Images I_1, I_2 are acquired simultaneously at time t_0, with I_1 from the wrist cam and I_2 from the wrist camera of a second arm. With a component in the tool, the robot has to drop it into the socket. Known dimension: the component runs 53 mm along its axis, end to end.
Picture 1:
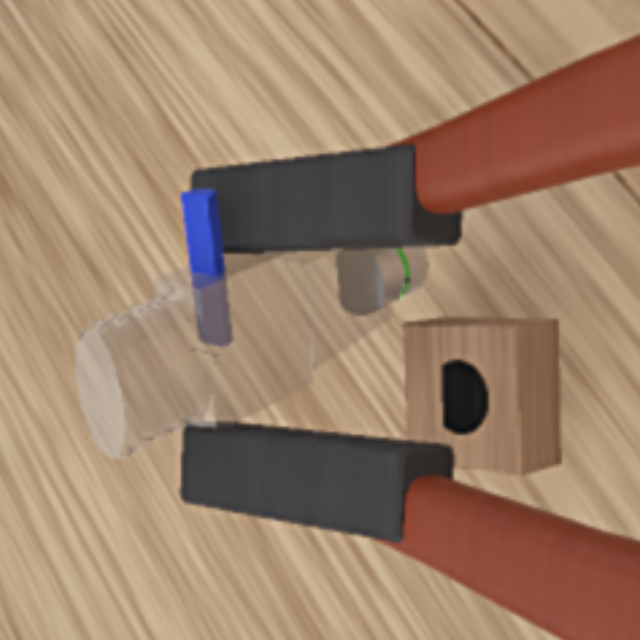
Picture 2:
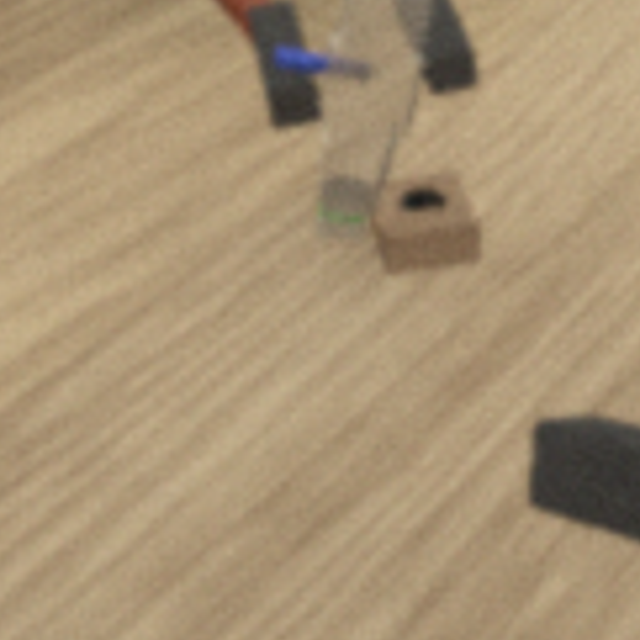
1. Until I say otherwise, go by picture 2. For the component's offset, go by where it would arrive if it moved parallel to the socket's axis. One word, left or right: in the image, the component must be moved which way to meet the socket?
right
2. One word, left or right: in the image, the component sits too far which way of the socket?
left
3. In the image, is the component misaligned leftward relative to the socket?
Yes
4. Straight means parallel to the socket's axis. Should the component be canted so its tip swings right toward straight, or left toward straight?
Right
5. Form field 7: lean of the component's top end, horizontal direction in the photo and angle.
Right, 13°
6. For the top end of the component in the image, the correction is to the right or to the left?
left
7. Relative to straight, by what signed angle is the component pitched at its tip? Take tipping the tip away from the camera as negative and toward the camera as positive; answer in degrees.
+3°
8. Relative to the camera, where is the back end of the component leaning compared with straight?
Away from the camera
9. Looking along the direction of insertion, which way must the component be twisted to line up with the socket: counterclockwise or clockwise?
counterclockwise
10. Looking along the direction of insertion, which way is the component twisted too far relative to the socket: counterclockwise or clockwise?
clockwise
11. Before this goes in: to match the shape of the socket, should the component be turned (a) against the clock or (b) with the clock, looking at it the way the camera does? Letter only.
a
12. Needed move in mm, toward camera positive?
-10.8 mm
